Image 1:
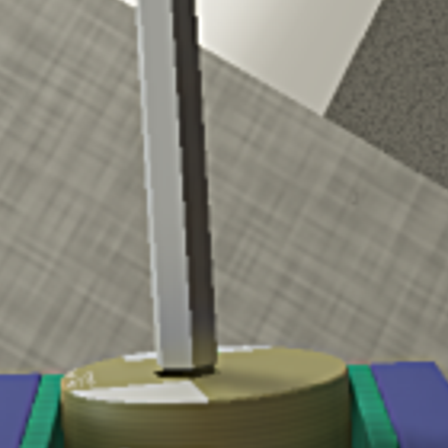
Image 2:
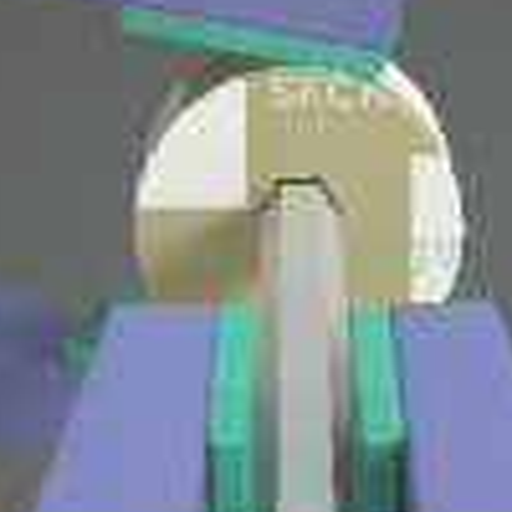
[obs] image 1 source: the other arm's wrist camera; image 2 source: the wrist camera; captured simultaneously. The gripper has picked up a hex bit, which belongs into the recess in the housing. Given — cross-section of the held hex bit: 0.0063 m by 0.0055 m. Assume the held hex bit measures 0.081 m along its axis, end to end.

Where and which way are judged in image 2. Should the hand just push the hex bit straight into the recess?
Yes. It's lined up and straight, so push it straight in.
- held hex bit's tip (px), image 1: (187, 366)
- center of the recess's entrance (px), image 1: (187, 372)
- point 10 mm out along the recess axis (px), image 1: (181, 269)
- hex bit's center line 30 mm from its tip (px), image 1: (169, 56)
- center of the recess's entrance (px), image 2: (300, 213)
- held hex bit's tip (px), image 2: (300, 215)
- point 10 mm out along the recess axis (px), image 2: (301, 247)
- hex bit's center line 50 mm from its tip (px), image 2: (304, 431)
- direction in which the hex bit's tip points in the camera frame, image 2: [0.03, -0.12, 0.99]
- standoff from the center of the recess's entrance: 0.6 mm
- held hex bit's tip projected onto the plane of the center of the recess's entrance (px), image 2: (300, 213)
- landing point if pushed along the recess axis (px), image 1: (187, 372)
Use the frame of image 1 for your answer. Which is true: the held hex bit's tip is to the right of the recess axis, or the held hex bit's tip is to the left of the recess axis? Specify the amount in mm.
0.0 mm
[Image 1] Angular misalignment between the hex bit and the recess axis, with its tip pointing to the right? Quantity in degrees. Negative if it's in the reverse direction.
0
